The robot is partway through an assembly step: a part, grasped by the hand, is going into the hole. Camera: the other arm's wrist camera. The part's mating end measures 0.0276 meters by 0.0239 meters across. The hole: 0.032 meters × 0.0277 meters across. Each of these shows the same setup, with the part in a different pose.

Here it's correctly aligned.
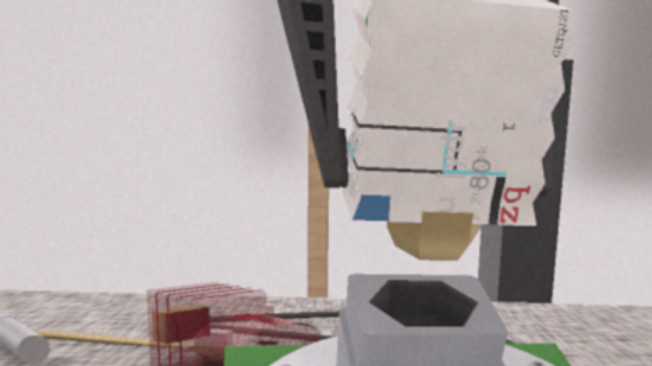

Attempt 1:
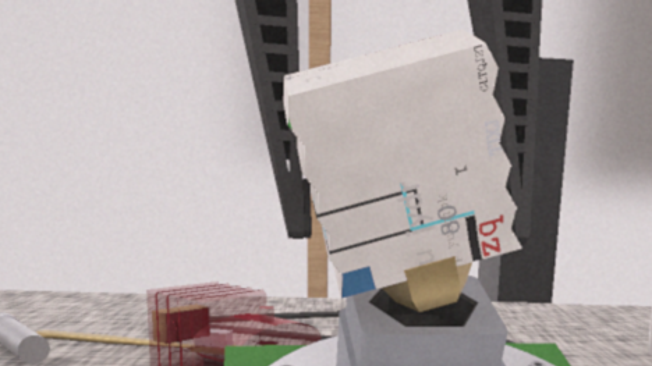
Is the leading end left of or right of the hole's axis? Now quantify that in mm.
right, 1 mm
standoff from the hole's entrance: 6 mm

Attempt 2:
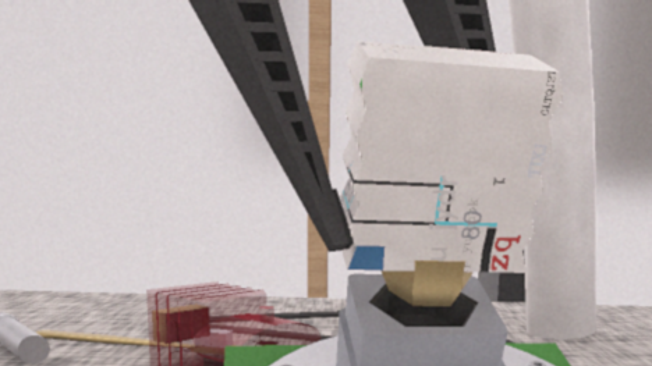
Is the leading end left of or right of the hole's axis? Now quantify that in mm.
0 mm
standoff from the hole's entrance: 5 mm

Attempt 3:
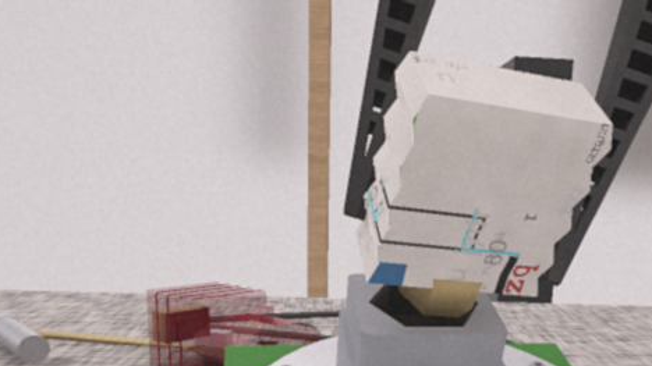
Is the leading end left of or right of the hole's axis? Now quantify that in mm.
right, 3 mm
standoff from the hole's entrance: 3 mm

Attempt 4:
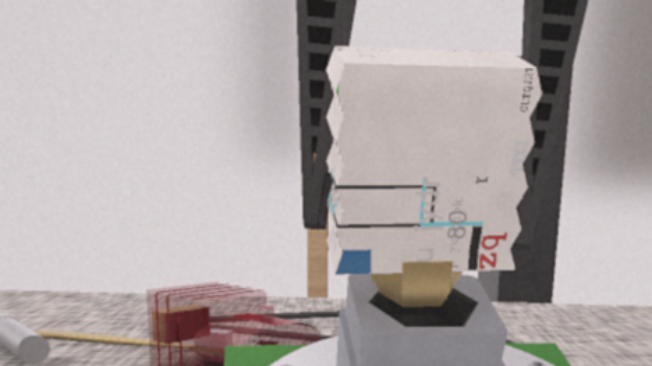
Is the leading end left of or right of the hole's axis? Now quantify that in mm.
left, 3 mm
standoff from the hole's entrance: 4 mm

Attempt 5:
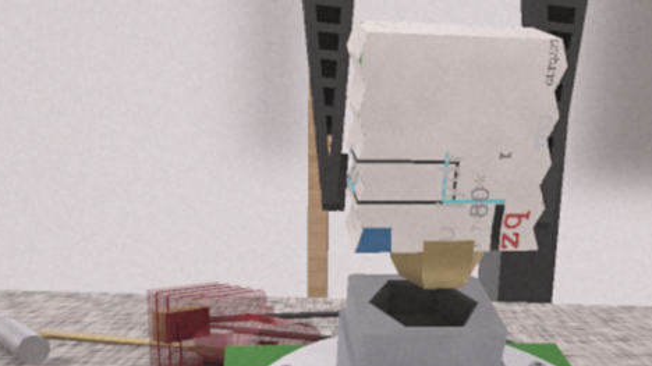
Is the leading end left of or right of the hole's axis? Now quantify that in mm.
right, 2 mm
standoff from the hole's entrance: 11 mm

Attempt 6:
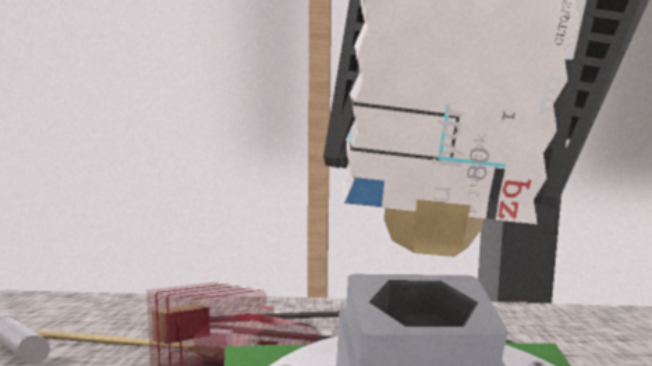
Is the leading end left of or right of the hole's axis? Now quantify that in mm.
left, 1 mm
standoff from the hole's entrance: 21 mm
